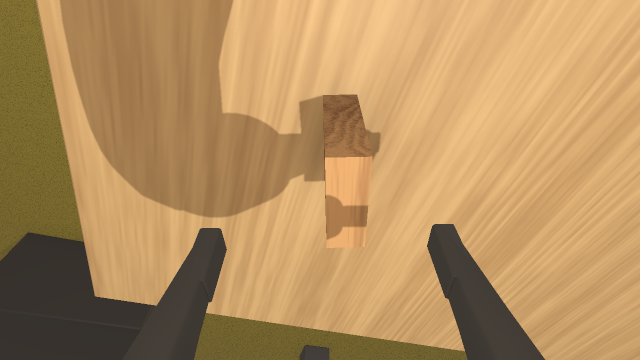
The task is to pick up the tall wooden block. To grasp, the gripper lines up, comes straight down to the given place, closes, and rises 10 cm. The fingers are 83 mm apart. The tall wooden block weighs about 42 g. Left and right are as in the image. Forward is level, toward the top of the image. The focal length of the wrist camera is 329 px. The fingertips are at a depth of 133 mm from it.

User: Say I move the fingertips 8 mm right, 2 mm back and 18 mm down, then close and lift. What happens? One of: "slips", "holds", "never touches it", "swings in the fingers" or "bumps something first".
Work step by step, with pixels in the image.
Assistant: Open fingertips: [252, 212] and [434, 209]
Their height above the table: 68 mm
Way in: clear.
Between the pads: nothing. They close 3 mm short of it.
Answer: never touches it

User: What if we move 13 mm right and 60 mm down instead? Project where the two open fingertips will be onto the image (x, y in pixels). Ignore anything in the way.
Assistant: [273, 158] and [423, 155]

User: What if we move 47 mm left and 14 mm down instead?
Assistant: [124, 215] and [313, 212]
